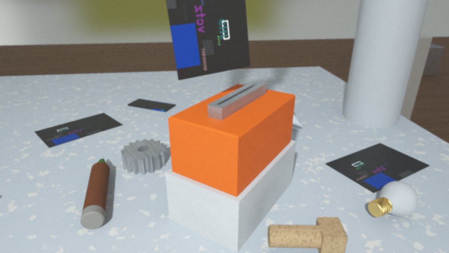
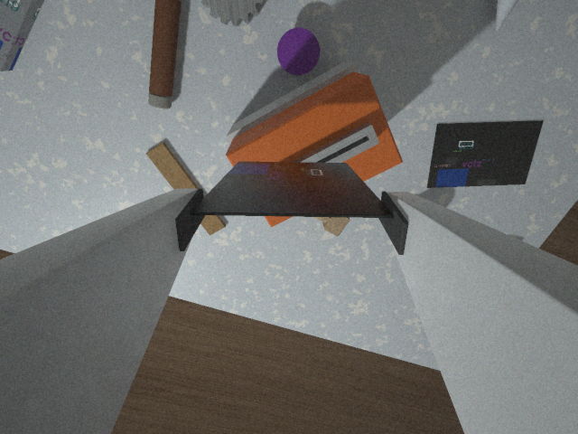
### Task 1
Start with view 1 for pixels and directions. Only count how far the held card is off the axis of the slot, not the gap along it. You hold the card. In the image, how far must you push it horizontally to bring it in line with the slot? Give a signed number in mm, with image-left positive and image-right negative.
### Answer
-16.6 mm

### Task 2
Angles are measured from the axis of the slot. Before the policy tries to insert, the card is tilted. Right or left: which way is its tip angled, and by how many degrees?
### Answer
Right, 6 degrees

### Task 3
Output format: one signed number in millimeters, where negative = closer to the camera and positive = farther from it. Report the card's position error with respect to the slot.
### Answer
-4.6

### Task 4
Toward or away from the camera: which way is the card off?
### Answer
Toward the camera

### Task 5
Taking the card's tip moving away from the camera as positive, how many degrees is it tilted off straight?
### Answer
-5°

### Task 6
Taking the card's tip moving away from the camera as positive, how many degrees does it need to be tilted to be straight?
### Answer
5°
